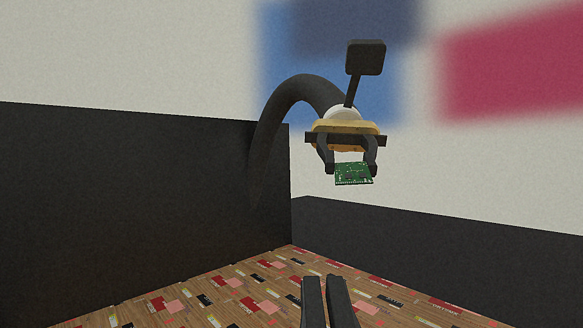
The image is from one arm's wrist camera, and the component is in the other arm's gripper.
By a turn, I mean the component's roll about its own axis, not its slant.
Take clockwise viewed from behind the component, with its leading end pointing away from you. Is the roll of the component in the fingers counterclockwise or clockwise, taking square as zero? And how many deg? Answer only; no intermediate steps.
Clockwise, 8 degrees
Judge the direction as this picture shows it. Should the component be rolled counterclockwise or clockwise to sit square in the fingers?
Clockwise
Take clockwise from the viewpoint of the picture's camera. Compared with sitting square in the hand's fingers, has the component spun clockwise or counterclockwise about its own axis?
Counterclockwise
